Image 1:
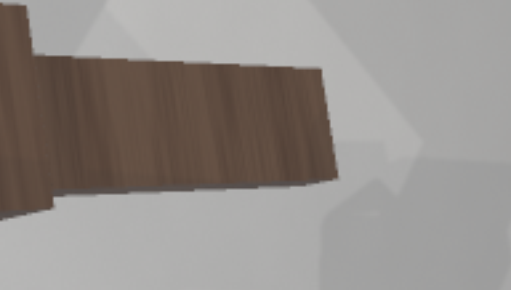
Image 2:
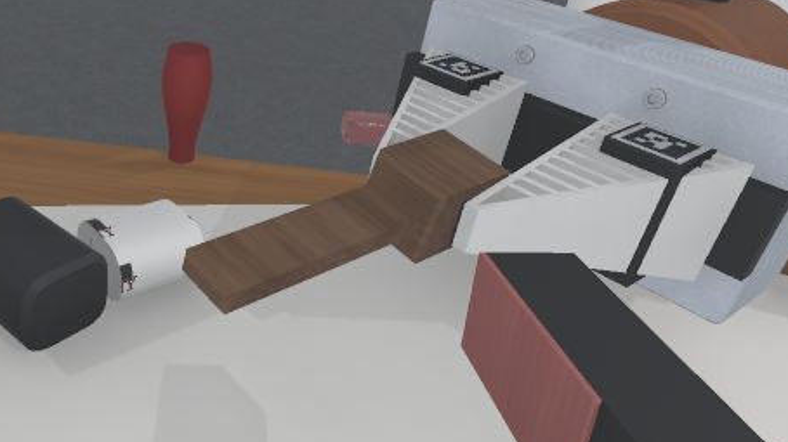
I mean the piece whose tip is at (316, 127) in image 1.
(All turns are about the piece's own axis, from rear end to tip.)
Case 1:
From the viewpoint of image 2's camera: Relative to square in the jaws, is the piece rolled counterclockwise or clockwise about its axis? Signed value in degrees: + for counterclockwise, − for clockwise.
-9
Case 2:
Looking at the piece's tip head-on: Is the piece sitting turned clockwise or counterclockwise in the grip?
Clockwise
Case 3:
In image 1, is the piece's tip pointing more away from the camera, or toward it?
Away
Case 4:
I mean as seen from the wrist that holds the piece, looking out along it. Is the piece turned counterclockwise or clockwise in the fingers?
Counterclockwise
